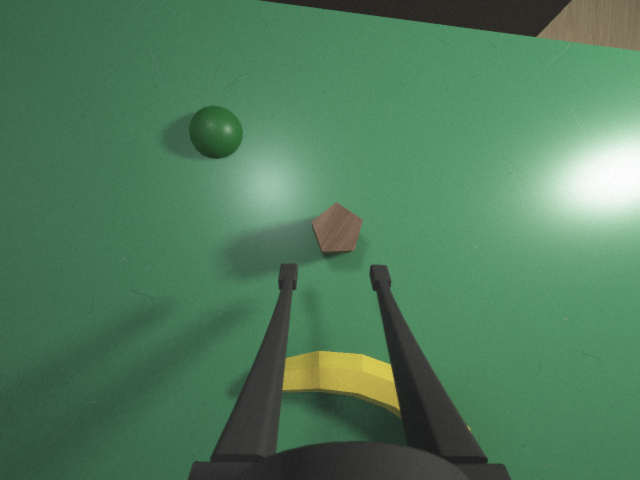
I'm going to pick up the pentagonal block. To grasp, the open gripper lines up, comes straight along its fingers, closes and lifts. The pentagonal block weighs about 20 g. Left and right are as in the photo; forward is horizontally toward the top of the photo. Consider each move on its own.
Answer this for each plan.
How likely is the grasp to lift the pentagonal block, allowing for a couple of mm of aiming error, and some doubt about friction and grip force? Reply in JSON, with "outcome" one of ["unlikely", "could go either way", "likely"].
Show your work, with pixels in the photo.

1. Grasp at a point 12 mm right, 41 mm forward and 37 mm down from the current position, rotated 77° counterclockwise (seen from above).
Open fingertips: (340, 242) and (354, 185)
Their height above the table: 19 mm
Way in: a finger hits the pentagonal block at (354, 245).
Answer: {"outcome": "unlikely"}

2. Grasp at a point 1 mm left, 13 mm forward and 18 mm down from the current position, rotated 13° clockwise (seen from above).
Open fingertips: (298, 241) and (362, 257)
Their height above the table: 37 mm
Way in: clear.
The fingers overlap it by 6 mm from their tips.
They only catch its edge, so the first finger pushes it aside.
Answer: {"outcome": "unlikely"}

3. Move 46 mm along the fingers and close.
Open fingertips: (301, 233) and (361, 233)
Their height above the table: 18 mm
Way in: clear.
The fingers overlap it by 29 mm from their tips.
Width at the pads: 31 mm
Once gripped, the pads press on it about 20° from head-on.
Weight: about 20 g
Center of mass: (335, 232)
The pads can hold that.
Answer: {"outcome": "likely"}

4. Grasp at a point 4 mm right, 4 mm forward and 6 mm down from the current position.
Open fingertips: (304, 261) and (373, 262)
Their height above the table: 49 mm
Way in: clear.
Between the pads: nothing. They close 10 mm short of it.
Answer: {"outcome": "unlikely"}

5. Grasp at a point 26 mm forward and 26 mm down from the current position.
Open fingertips: (300, 231) and (363, 232)
Their height above the table: 30 mm
Way in: clear.
The fingers overlap it by 18 mm from their tips.
Width at the pads: 31 mm
Once gripped, the pads press on it about 20° from head-on.
Weight: about 20 g
Center of mass: (335, 232)
The pads can hold that.
Answer: {"outcome": "likely"}

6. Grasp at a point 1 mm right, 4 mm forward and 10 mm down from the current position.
Open fingertips: (299, 262) and (367, 263)
Their height above the table: 45 mm
Way in: clear.
Between the pads: nothing. They close 9 mm short of it.
Answer: {"outcome": "unlikely"}
